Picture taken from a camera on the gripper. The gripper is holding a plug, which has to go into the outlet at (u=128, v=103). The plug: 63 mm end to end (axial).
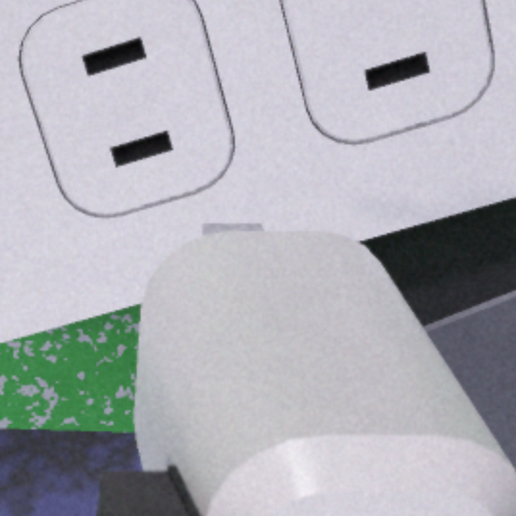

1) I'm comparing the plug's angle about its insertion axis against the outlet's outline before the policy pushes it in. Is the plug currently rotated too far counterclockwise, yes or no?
No.
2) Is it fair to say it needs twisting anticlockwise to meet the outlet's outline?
Yes
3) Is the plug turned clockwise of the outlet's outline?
Yes.
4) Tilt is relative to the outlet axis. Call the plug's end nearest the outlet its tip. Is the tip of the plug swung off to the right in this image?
No.
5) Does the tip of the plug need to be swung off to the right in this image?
Yes.
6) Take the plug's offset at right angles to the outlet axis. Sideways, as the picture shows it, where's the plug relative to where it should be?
Too far right
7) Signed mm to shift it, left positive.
6.1 mm
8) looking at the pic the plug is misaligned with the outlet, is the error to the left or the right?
to the right
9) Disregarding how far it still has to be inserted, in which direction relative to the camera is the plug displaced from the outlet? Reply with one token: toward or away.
away
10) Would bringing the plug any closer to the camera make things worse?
No
